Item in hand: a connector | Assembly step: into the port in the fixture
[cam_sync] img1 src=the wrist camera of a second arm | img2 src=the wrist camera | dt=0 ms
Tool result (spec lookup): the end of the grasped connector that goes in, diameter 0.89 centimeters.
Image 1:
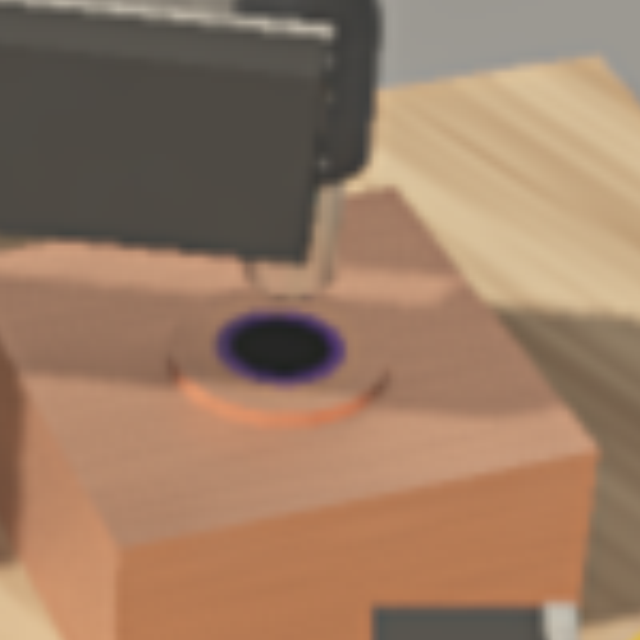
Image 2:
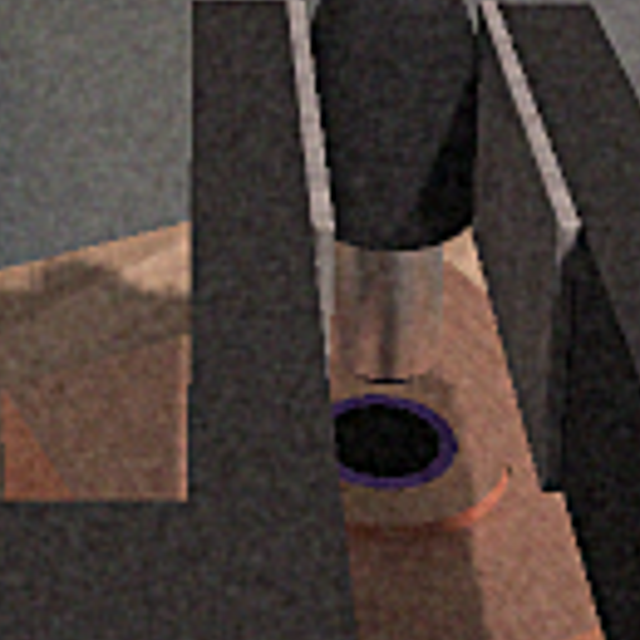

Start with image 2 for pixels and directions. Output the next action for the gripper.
It's lined up and straight, so push it straight in.
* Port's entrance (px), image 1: (280, 347)
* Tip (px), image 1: (287, 281)
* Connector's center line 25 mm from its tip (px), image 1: (305, 41)
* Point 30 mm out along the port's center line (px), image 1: (299, 66)
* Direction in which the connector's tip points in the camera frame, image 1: [-0.09, 0.85, 0.52]
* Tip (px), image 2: (385, 361)
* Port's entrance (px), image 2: (382, 440)
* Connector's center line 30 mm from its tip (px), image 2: (391, 18)
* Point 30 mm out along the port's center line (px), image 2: (395, 108)
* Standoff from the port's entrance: 7 mm
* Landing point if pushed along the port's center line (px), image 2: (382, 438)
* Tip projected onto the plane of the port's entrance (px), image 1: (282, 347)
